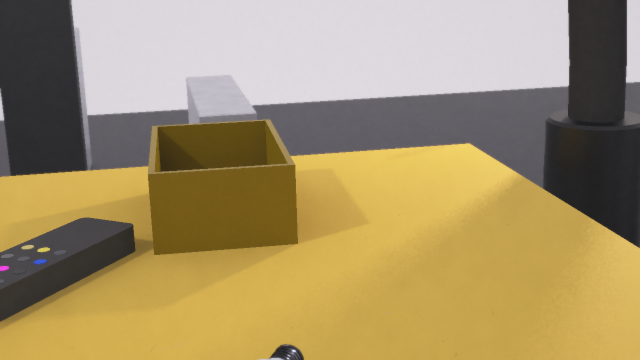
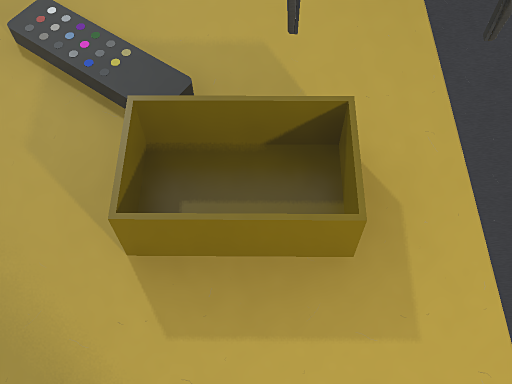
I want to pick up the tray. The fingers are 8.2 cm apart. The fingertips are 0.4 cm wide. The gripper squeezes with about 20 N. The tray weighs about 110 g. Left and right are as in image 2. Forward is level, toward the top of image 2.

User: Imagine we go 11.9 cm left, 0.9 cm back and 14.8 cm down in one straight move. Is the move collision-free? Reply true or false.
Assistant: false
